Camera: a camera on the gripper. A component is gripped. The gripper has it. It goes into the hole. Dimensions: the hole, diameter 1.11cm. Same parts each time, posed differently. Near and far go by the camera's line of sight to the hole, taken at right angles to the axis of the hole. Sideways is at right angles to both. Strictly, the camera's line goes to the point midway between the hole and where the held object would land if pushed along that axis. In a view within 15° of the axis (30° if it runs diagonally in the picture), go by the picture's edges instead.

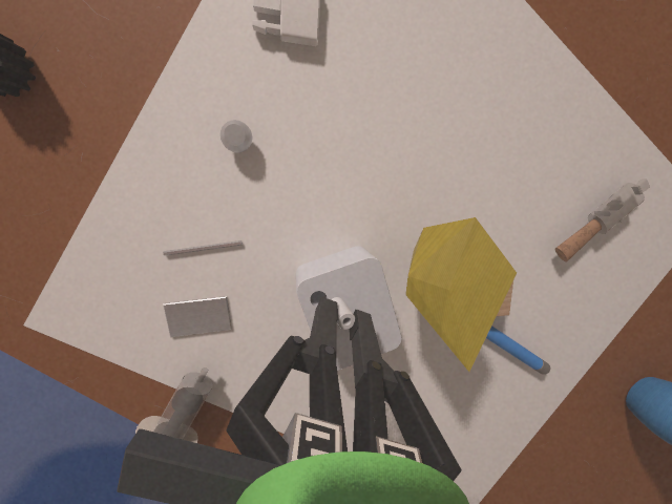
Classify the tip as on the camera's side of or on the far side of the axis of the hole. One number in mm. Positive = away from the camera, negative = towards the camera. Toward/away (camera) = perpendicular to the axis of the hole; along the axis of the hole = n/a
7
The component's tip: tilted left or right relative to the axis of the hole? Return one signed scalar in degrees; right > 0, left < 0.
-7
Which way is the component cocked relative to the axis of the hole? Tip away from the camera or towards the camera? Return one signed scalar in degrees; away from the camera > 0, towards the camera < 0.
-6
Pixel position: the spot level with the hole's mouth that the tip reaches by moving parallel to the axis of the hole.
[335, 304]

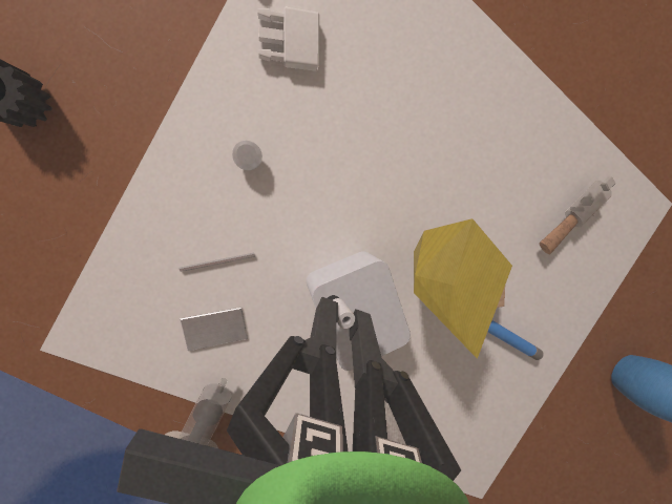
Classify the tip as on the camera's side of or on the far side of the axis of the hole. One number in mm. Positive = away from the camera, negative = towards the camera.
-1
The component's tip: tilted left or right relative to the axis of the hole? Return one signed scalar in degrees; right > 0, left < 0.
-1
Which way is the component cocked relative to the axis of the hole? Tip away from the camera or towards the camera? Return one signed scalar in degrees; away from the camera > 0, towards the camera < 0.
-2
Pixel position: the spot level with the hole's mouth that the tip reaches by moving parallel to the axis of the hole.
[333, 300]

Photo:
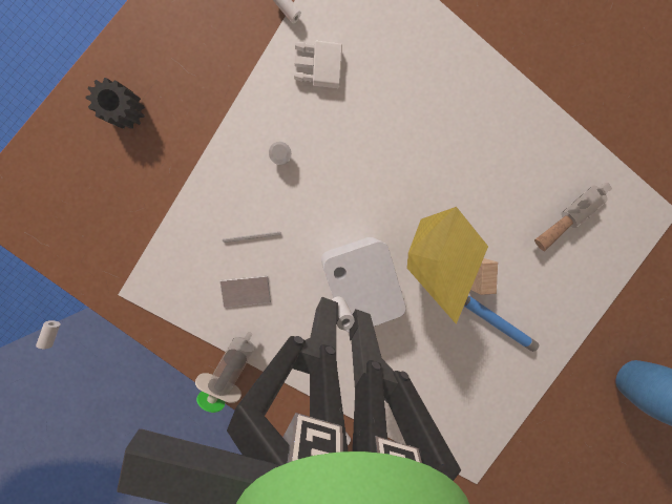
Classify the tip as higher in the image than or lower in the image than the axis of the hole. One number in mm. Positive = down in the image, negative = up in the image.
8
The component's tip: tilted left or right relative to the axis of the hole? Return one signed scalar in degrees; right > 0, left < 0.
-6
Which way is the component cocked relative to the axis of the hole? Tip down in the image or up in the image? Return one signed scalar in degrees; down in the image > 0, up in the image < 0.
-10
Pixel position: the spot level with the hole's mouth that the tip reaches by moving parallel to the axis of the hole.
[330, 282]

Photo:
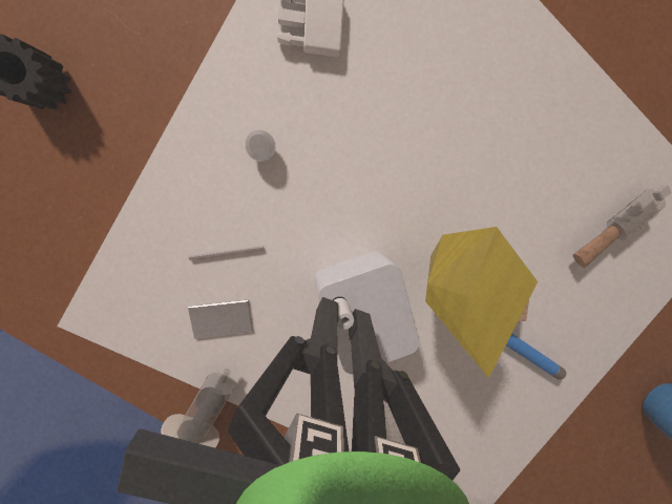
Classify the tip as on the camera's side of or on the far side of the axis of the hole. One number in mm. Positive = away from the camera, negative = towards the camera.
0
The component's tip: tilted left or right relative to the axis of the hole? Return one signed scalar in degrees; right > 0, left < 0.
0
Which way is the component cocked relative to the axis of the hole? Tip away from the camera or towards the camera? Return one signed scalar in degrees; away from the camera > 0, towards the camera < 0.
0
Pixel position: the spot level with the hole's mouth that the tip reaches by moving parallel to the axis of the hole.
[339, 304]

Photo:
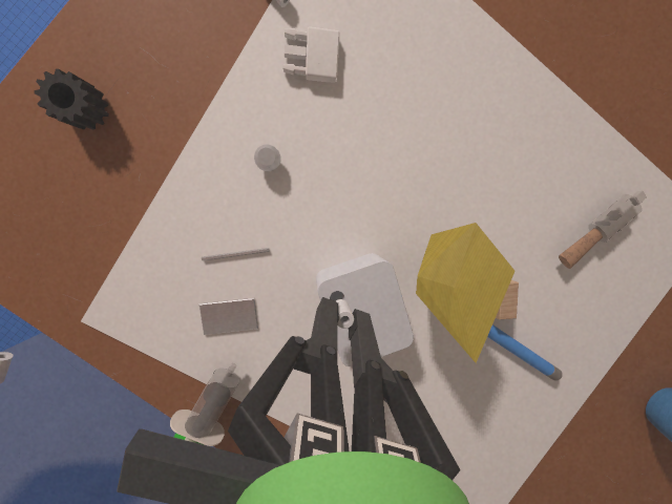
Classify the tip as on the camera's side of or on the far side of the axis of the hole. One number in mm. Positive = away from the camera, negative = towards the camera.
0
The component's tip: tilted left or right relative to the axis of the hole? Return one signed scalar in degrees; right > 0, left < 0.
0
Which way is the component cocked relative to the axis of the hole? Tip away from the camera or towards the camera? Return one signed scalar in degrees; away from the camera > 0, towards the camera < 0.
0
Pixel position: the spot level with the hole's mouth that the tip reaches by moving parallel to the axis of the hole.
[337, 298]

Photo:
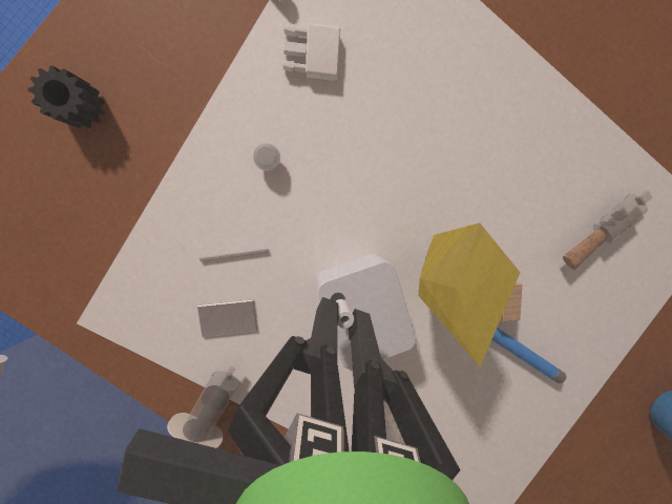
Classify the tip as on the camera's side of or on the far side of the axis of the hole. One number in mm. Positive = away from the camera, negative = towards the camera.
0
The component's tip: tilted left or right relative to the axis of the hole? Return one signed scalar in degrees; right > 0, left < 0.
0
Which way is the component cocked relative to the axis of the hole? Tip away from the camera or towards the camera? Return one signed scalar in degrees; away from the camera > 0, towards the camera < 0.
0
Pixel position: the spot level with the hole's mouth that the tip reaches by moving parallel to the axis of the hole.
[337, 300]

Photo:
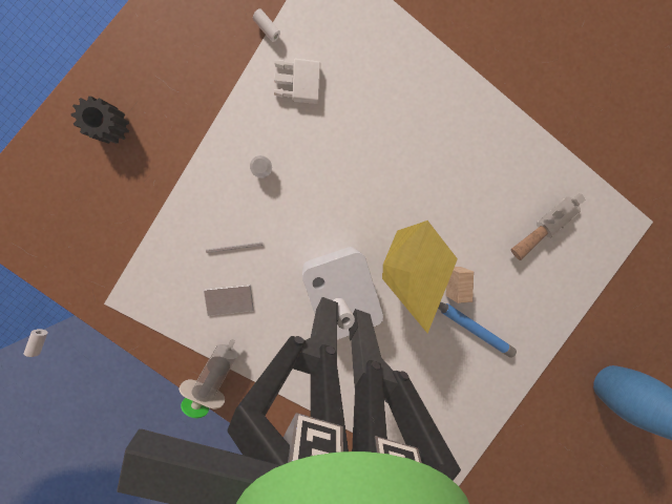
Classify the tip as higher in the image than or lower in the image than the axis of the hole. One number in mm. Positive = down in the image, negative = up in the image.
-1
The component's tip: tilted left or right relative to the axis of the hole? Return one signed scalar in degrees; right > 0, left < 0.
-6
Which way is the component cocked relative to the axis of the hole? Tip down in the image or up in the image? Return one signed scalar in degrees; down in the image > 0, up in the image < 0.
-5
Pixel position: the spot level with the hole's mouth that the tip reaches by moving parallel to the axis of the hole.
[329, 281]

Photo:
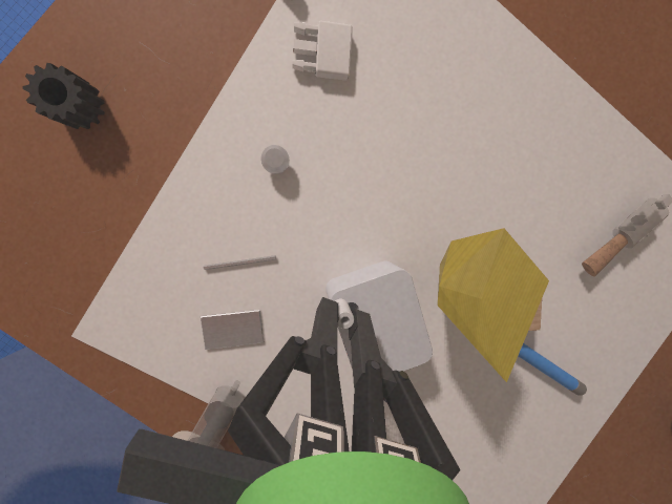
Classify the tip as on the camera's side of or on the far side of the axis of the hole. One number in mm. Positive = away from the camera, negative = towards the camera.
-6
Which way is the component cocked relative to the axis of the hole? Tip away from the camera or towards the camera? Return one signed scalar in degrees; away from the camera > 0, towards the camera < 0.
-3
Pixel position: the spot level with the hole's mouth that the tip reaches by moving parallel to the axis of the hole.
[339, 305]
